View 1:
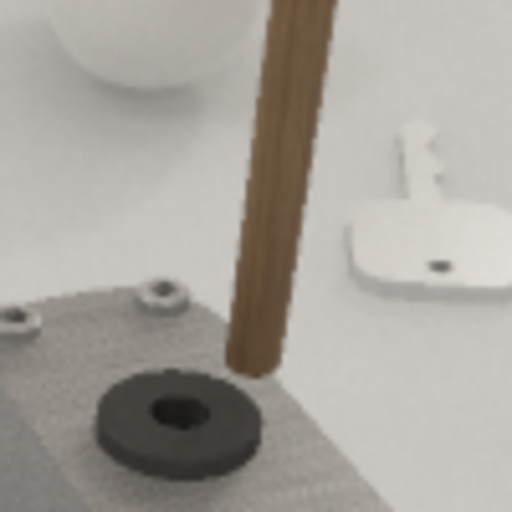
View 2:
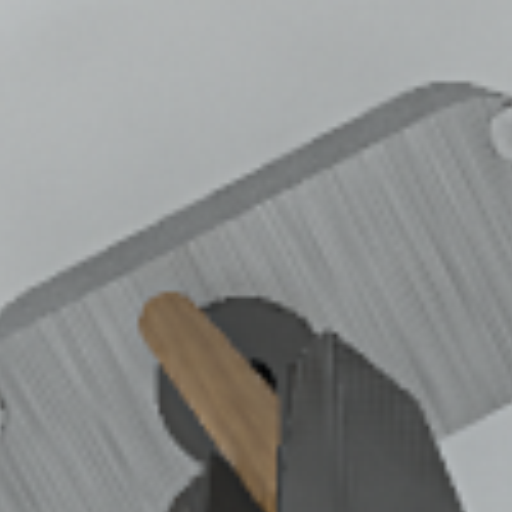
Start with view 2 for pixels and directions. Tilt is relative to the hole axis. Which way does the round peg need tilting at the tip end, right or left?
Right
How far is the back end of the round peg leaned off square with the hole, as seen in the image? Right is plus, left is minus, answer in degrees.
9°
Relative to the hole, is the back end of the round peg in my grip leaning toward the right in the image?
Yes
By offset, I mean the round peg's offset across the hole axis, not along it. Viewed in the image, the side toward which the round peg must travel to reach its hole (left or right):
Right
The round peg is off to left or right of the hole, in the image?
Left
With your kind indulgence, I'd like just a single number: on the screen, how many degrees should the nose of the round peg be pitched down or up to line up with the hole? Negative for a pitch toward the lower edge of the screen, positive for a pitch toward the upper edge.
-2°
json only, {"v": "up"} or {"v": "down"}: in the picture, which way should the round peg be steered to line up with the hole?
{"v": "down"}
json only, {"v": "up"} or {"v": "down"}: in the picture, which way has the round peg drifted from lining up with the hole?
{"v": "up"}
